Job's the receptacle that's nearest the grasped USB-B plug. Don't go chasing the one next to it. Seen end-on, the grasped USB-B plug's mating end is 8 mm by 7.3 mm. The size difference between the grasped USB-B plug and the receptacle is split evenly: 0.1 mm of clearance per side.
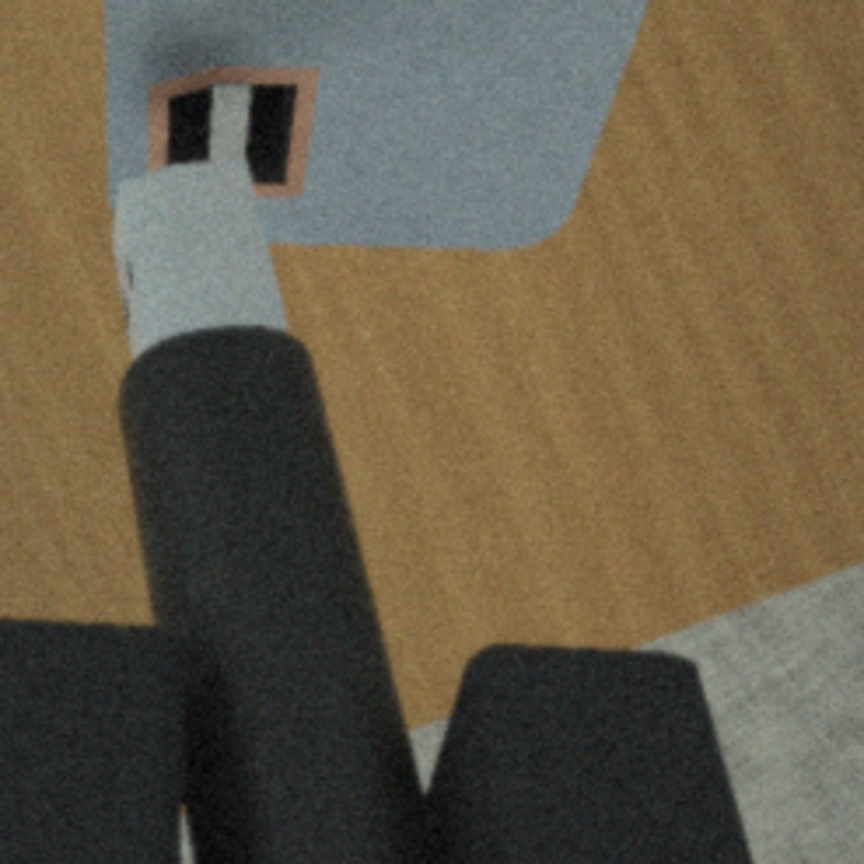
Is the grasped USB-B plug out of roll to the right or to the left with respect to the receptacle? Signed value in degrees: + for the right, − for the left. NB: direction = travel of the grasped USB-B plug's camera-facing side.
3
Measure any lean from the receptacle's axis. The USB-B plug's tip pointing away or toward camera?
toward
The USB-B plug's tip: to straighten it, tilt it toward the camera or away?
Away, by 6°.
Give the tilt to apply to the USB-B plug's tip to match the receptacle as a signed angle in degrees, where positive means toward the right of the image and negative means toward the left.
+11°
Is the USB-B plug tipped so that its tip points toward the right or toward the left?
Its tip points toward the left.
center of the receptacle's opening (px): [229, 134]
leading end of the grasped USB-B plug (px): [175, 206]
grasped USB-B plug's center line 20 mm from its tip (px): [239, 510]
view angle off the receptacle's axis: 43°
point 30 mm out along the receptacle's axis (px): [226, 564]
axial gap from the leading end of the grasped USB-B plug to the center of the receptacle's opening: 0.6 cm
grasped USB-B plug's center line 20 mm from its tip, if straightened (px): [165, 495]
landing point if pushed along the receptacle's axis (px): [178, 133]
